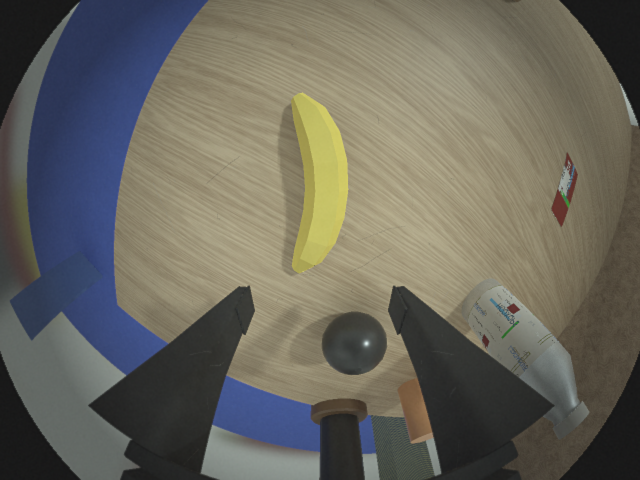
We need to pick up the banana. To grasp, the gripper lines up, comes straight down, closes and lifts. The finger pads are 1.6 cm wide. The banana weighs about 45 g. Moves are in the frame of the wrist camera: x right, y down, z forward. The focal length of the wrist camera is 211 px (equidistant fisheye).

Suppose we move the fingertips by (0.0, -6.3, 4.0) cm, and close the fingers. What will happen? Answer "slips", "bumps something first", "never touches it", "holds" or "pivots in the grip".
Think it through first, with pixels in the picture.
Open fingertips: (271, 190) and (371, 190)
Their height above the table: 0.4 cm
Way in: clear.
The fingers overlap it by 1.9 cm from their tips.
Width at the pads: 2.7 cm
Once gripped, the pads press on it head-on.
Weight: about 45 g
Center of mass: (319, 188), 0.5 cm horizontally from the middle of where it's gripped
The pads can hold that.
Answer: holds

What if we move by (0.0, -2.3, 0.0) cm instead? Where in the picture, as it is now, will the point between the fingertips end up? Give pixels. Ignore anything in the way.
(321, 251)

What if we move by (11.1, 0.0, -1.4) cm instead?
(512, 289)

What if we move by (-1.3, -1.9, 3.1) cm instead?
(300, 256)

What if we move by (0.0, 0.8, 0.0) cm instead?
(321, 315)

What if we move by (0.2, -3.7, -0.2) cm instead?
(325, 222)

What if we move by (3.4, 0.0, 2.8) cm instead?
(375, 286)
